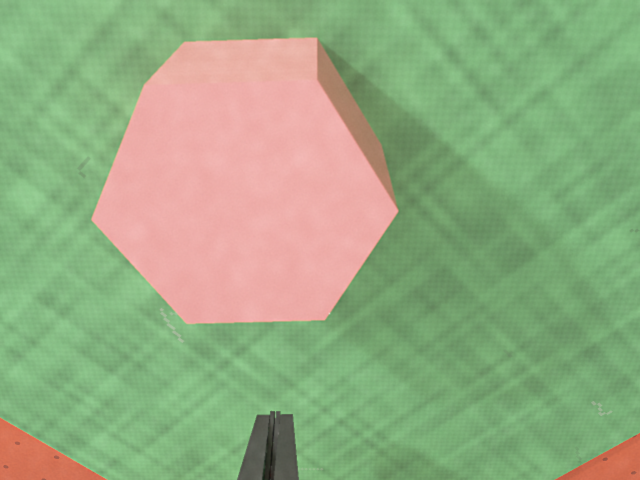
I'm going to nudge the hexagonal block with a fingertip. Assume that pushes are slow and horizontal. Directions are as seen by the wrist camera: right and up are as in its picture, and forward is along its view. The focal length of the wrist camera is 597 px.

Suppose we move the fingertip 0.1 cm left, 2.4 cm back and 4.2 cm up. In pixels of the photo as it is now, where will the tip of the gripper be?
(261, 252)

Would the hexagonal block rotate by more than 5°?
No.
